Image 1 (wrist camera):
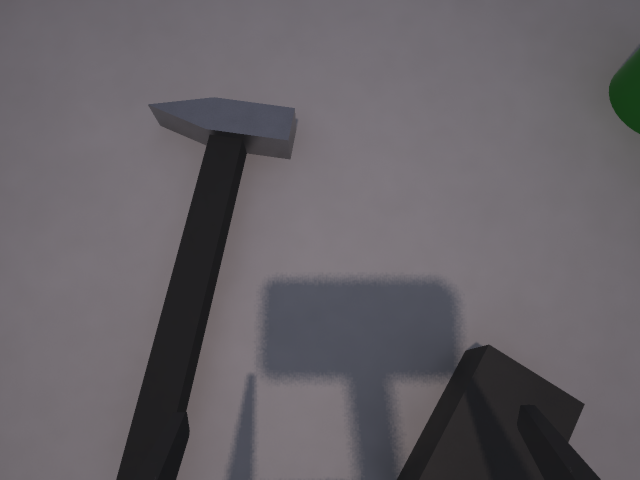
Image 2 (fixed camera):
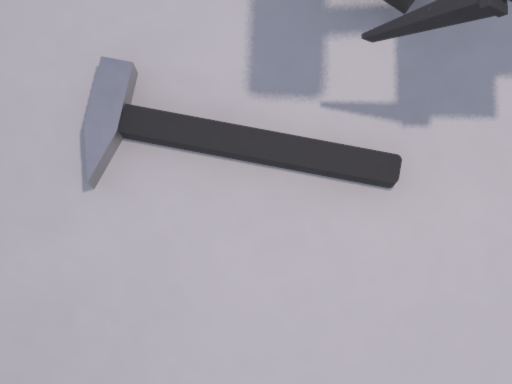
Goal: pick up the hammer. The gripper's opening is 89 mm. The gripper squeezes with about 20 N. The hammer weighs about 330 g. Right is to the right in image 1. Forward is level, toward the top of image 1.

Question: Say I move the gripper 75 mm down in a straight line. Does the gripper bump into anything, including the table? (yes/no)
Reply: no
